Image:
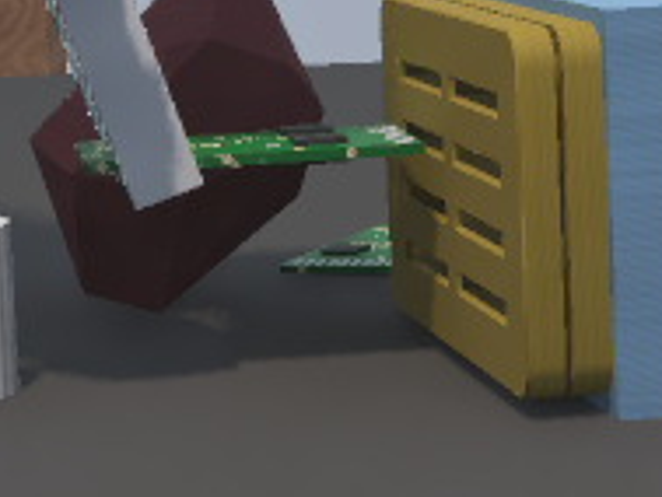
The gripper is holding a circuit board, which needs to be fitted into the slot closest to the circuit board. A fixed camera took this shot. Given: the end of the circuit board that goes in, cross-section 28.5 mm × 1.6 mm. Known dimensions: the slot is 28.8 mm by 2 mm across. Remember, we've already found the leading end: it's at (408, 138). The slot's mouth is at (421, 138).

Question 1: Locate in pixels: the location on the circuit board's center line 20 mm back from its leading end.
(269, 147)
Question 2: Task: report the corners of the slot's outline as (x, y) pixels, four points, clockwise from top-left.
(401, 123), (442, 141), (442, 155), (402, 136)
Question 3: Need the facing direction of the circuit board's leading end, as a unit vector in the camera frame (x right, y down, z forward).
[0.99, -0.06, 0.10]
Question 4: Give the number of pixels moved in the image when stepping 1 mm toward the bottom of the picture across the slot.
7.0
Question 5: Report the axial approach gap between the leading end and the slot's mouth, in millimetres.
1.7
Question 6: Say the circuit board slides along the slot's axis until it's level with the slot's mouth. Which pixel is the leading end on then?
(420, 138)
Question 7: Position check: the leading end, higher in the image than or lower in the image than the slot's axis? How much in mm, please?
0.2 mm higher
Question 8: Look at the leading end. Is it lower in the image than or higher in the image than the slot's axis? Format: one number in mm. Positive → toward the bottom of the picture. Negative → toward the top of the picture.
-0.2
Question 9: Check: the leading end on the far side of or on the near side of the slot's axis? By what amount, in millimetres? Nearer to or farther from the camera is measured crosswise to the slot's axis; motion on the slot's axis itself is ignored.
Unclear from this view: probably between 8.0 mm to the near side and 3.0 mm to the far side. A closer look or another angle would help.
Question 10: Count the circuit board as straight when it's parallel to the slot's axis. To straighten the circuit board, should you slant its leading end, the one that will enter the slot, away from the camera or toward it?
away
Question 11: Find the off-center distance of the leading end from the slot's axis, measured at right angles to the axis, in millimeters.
1.0
